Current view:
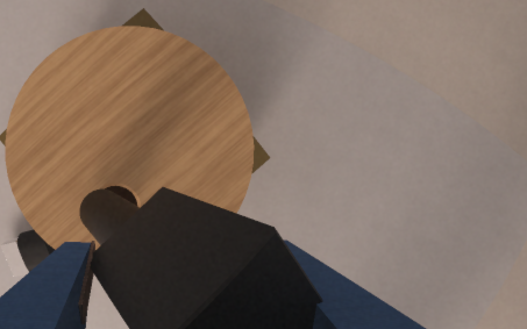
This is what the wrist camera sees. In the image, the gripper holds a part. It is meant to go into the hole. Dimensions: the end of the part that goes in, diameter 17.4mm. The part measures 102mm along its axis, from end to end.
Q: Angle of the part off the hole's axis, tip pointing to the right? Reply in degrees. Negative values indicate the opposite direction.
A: -20

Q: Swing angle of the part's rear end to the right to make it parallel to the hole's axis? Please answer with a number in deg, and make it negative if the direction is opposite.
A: -20

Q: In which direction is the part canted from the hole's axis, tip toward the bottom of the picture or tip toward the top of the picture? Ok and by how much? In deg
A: 0°

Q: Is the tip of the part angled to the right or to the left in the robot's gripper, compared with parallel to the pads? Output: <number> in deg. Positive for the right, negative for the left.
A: -20

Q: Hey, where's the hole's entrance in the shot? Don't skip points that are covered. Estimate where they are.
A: (115, 207)

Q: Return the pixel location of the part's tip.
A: (101, 211)

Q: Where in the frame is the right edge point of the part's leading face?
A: (123, 209)

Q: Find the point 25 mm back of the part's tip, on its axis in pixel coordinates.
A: (119, 226)

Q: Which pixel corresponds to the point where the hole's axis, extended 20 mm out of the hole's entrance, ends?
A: (111, 219)

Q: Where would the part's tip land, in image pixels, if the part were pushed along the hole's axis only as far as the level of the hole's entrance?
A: (103, 208)

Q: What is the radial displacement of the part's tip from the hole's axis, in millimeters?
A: 5 mm

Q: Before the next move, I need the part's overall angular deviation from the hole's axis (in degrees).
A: 20°
